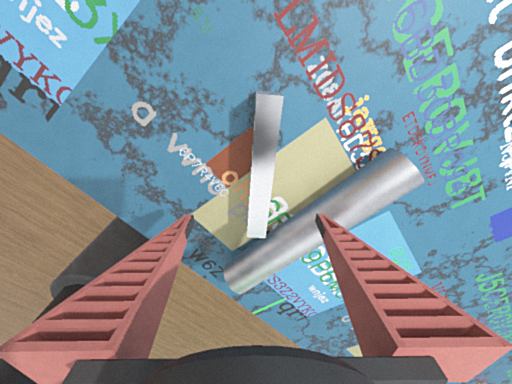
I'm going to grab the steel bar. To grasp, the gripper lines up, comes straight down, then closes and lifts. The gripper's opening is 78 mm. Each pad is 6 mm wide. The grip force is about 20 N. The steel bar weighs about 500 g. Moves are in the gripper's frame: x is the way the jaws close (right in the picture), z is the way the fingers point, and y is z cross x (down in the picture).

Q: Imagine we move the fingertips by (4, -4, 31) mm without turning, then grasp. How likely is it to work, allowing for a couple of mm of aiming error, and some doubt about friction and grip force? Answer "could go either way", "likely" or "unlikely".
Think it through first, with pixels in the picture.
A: Open fingertips: (209, 189) and (310, 188)
Their height above the table: 37 mm
Way in: clear.
Between the pads: nothing. They close 6 mm short of it.
Answer: unlikely

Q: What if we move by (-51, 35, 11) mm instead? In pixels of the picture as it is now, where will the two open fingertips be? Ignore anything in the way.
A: (138, 245) and (239, 244)

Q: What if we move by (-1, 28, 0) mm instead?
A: (199, 249) and (308, 249)

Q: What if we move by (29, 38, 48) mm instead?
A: (244, 218) and (326, 218)

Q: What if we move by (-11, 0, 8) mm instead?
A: (180, 210) and (295, 209)

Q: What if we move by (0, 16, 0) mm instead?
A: (198, 237) and (311, 236)

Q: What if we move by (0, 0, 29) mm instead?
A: (204, 195) and (305, 194)

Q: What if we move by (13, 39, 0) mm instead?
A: (220, 259) and (325, 258)

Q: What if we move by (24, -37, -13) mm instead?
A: (223, 174) and (380, 174)
